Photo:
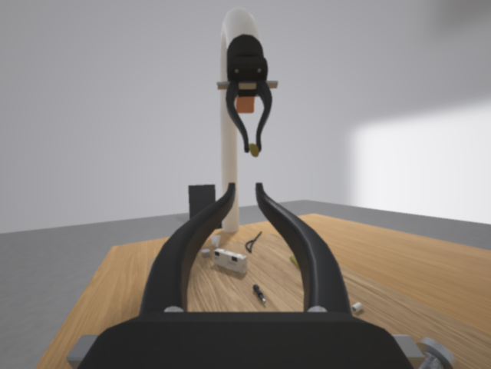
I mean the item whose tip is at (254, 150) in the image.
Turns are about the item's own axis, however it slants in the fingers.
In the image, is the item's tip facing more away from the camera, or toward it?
toward

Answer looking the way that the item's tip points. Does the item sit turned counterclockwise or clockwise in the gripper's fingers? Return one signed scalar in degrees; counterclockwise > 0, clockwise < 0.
-20
